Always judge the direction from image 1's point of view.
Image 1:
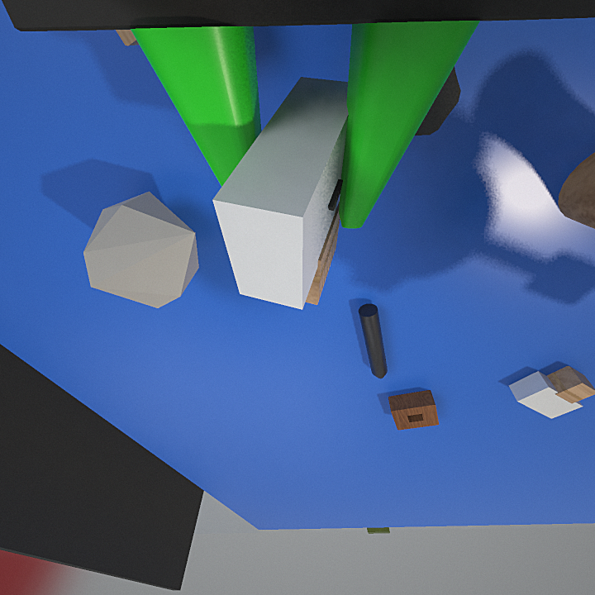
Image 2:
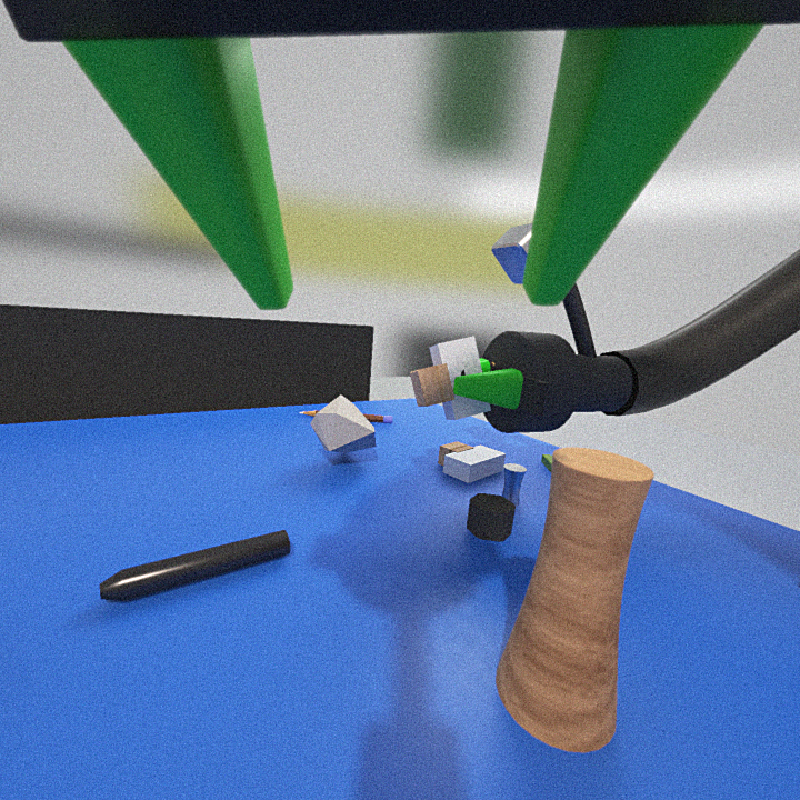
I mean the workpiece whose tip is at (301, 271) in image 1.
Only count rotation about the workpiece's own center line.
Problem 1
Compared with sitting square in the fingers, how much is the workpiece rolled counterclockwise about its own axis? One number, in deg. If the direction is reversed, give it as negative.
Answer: -17
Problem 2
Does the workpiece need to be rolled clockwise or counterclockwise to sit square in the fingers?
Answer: Counterclockwise
